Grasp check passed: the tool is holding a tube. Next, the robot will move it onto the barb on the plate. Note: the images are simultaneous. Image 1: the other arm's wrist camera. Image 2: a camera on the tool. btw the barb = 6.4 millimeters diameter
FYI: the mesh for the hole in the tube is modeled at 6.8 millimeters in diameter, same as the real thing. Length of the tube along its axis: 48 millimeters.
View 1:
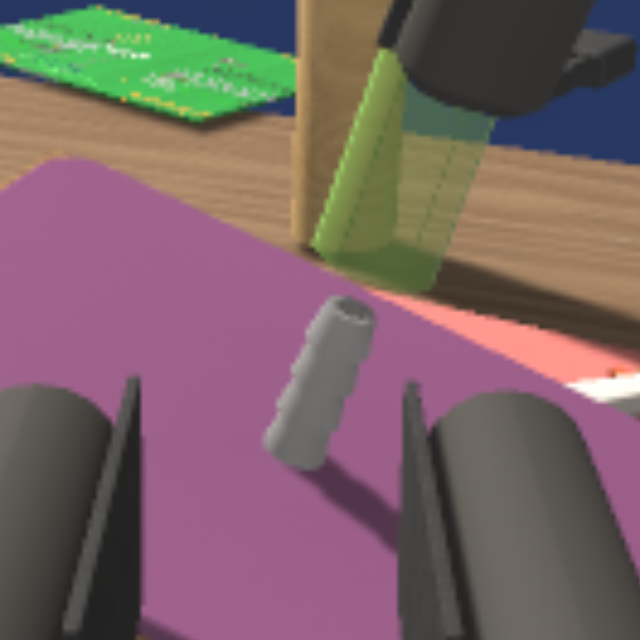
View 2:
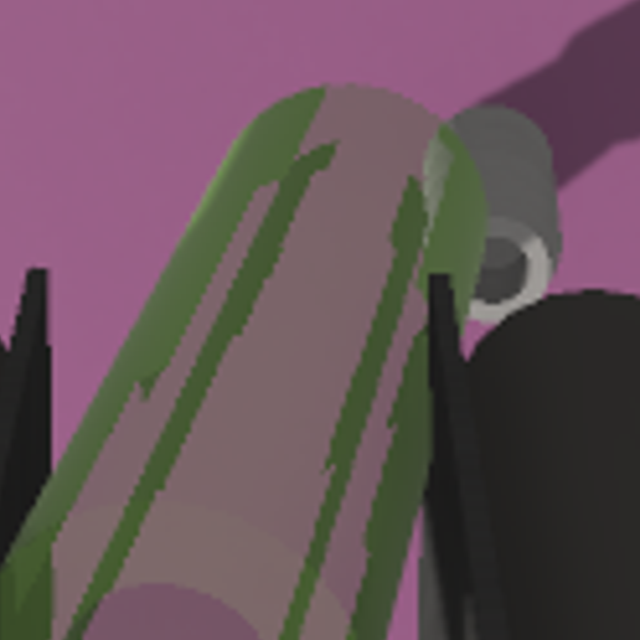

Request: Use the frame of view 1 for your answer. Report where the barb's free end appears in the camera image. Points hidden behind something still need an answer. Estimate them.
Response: (351, 309)
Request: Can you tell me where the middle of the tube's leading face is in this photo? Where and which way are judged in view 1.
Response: (372, 264)
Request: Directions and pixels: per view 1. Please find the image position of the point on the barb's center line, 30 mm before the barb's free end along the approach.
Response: (473, 14)
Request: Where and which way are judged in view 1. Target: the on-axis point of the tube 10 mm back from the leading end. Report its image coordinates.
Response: (407, 169)
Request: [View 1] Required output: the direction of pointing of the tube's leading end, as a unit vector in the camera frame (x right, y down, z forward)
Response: [-0.30, 0.85, 0.43]
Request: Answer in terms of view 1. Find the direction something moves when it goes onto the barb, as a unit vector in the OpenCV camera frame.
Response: [-0.33, 0.80, 0.50]
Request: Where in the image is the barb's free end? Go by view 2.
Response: (493, 270)
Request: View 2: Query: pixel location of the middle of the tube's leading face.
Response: (350, 215)
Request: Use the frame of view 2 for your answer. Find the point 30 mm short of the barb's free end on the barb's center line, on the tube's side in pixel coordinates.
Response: (507, 532)
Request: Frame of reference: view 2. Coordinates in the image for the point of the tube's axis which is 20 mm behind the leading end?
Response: (289, 371)
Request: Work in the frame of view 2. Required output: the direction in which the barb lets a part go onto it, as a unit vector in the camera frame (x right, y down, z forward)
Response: [0.06, -0.35, 0.93]
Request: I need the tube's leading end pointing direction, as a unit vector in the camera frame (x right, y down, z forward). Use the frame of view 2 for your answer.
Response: [0.15, -0.35, 0.92]
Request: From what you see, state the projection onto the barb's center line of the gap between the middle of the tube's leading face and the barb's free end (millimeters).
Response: 1.8
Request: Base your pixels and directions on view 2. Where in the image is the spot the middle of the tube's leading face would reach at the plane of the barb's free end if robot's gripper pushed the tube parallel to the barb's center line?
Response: (351, 203)
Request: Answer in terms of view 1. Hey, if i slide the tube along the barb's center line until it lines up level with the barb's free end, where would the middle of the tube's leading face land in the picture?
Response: (365, 281)
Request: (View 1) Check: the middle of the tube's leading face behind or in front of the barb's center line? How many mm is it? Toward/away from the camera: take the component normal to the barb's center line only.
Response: 7.1 mm behind
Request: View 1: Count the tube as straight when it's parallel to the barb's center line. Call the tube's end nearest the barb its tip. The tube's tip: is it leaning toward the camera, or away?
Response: toward
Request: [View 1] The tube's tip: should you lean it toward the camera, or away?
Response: away
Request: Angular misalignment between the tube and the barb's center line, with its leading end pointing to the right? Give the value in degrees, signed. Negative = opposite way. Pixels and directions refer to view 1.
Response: 2.3
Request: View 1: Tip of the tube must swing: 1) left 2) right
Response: 1
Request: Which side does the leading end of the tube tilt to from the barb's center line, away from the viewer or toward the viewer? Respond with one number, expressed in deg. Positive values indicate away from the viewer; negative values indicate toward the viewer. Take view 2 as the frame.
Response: -0.2
